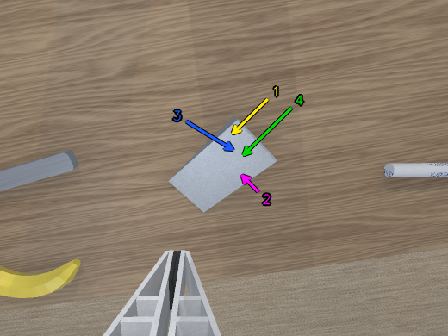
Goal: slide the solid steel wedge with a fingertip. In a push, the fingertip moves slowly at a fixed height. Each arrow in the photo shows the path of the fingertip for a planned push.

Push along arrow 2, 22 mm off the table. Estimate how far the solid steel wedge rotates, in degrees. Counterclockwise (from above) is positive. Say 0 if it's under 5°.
0
